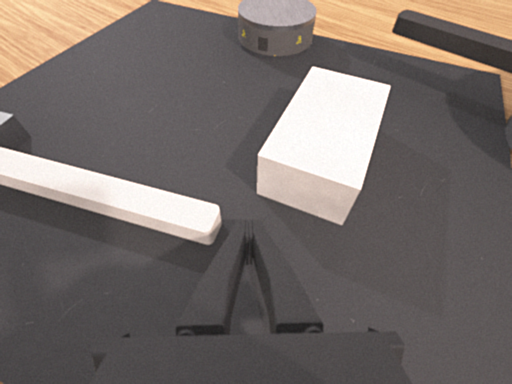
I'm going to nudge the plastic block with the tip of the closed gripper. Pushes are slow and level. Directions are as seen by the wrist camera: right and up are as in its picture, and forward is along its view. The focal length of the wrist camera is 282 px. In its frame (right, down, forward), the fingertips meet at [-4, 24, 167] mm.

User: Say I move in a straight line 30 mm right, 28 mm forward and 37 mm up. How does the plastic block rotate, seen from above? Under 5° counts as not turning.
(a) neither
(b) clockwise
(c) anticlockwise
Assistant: a
